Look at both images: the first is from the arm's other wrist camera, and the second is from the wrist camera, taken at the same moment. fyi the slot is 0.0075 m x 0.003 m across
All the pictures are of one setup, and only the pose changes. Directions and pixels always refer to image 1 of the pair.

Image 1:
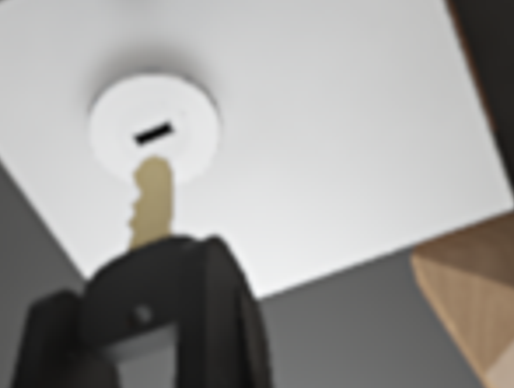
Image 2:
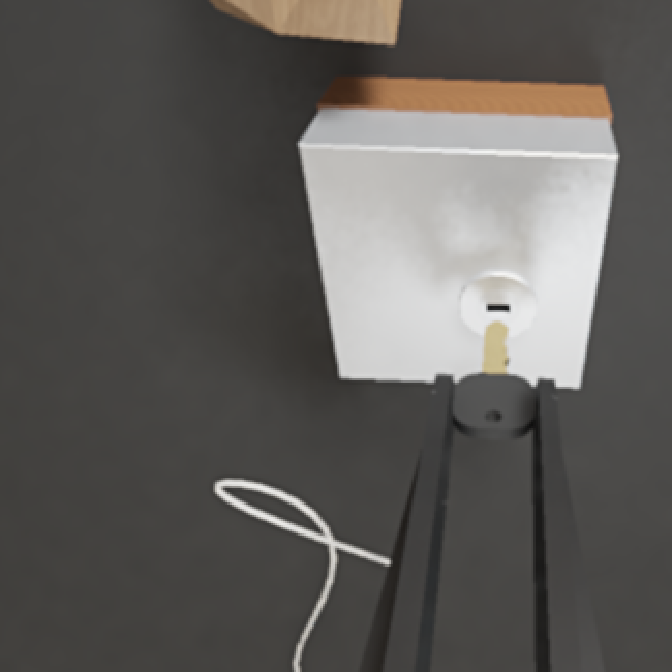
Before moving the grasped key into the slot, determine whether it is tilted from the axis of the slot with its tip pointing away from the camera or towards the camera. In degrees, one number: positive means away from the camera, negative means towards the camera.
0
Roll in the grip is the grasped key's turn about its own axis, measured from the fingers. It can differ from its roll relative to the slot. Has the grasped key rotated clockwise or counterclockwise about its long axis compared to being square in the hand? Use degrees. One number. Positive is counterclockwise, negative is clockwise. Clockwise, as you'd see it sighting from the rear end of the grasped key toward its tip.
0
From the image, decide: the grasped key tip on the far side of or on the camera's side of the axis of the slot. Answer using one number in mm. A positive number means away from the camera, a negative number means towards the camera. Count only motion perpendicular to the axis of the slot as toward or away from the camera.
0.0
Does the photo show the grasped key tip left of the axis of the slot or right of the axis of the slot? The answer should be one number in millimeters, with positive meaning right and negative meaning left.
0.0
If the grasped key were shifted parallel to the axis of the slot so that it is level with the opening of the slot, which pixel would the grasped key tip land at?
(153, 134)

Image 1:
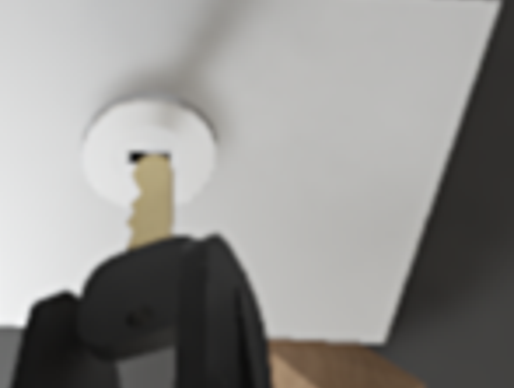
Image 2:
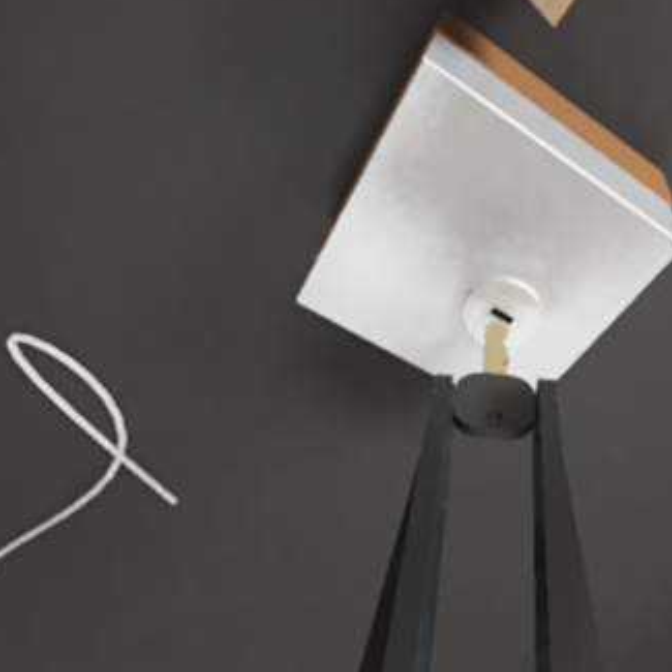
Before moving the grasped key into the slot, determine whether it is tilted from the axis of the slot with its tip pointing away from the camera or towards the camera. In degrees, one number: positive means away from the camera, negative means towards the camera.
2
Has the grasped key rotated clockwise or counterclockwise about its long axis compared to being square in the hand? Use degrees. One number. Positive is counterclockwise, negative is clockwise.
-4
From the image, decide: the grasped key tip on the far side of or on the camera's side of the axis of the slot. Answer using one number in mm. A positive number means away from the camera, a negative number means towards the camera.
-1.5
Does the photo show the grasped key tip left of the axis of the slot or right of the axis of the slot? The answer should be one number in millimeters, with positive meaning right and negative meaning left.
0.6
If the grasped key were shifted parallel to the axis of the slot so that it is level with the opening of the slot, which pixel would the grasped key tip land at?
(152, 151)

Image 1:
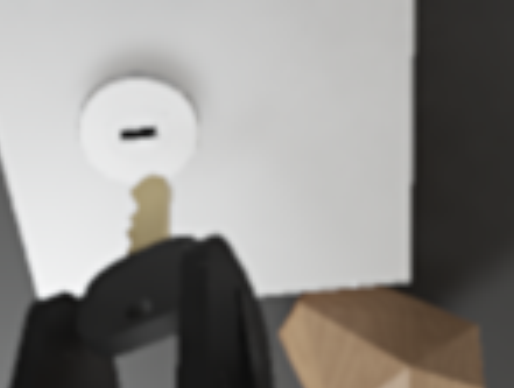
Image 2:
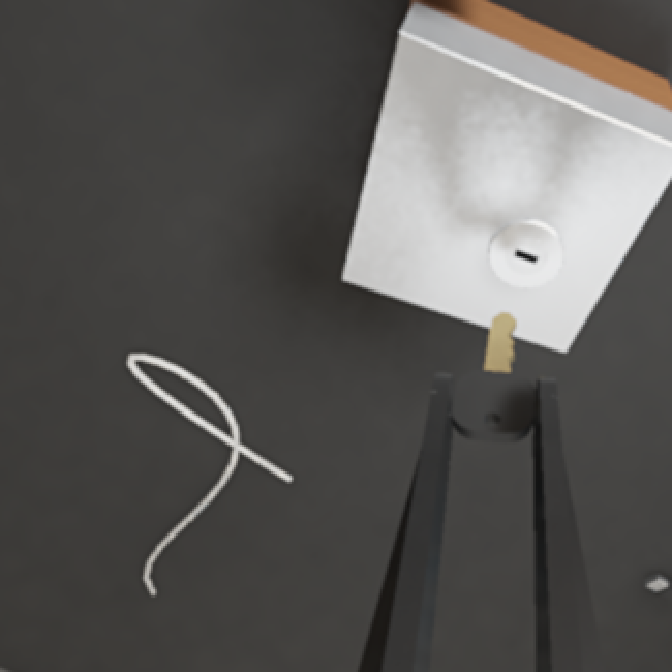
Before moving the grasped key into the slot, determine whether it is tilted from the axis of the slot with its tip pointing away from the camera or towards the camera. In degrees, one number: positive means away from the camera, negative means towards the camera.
5
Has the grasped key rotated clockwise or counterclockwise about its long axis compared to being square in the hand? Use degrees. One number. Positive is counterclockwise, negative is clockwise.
0
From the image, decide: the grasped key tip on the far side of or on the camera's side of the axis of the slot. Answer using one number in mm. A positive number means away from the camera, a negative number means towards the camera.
-5.8
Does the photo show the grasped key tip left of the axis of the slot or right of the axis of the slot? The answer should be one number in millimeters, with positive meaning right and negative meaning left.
2.5
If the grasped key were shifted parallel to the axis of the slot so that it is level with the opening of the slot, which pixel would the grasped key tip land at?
(153, 107)

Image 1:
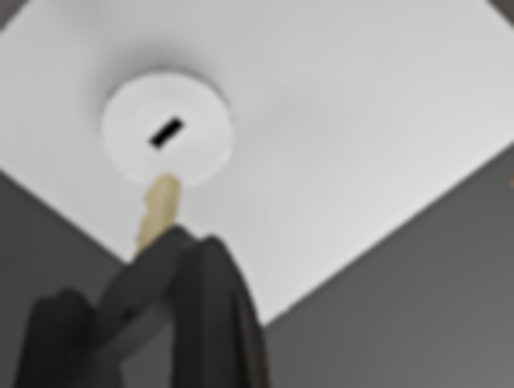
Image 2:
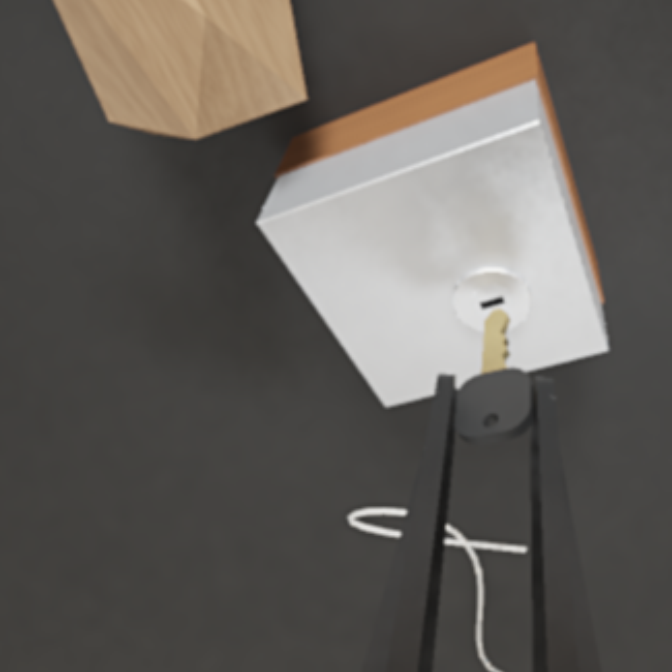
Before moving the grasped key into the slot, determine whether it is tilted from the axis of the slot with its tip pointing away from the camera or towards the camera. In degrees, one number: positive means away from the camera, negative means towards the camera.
5
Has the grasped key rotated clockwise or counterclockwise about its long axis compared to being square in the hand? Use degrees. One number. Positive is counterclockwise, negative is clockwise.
22
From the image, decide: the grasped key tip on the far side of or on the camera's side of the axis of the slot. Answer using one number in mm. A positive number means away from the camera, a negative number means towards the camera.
4.0
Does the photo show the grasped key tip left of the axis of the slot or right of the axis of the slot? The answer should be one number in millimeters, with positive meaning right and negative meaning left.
0.5
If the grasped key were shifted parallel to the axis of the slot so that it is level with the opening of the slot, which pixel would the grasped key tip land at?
(167, 153)

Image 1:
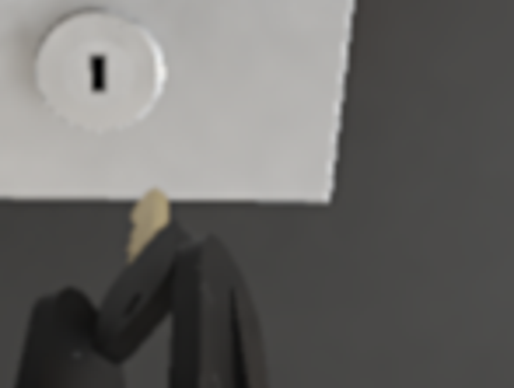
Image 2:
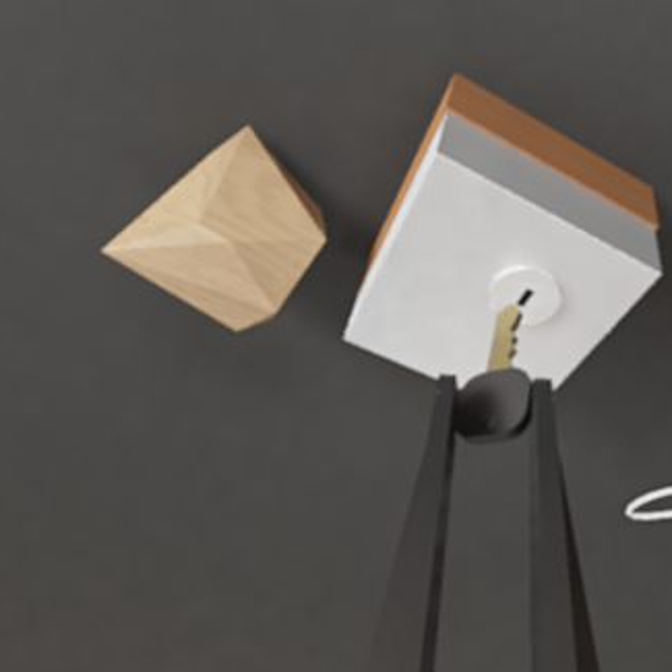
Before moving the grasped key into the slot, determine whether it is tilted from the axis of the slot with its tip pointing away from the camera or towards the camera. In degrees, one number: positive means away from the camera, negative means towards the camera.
8
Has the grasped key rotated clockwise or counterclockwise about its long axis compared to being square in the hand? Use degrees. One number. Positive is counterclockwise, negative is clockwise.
27
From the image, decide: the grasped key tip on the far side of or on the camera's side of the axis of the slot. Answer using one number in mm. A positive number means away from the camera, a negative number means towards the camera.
10.8
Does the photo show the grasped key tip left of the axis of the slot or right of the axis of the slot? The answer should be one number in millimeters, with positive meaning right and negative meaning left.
11.2
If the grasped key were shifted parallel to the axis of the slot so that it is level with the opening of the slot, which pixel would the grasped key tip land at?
(153, 133)

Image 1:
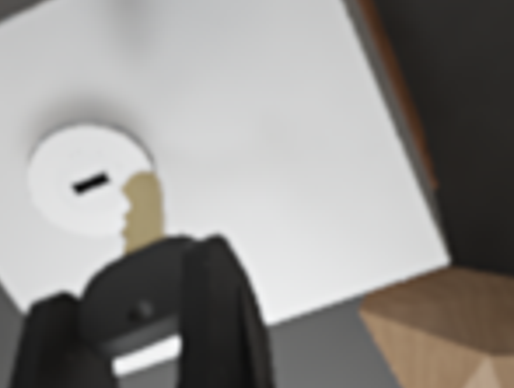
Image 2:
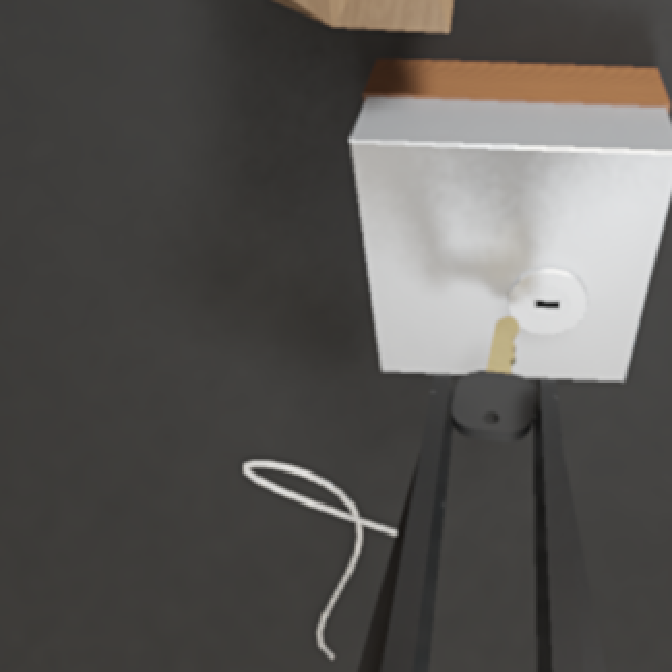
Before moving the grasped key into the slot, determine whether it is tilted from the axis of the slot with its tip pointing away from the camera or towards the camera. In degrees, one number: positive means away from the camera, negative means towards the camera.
3
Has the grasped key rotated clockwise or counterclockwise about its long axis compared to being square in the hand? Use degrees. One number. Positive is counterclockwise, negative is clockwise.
0
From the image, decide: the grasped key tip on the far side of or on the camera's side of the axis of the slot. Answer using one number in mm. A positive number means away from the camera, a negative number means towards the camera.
-7.0
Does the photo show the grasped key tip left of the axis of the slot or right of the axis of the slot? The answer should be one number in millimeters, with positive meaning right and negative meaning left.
8.2
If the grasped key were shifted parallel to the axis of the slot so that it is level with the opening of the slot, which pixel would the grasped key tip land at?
(142, 157)
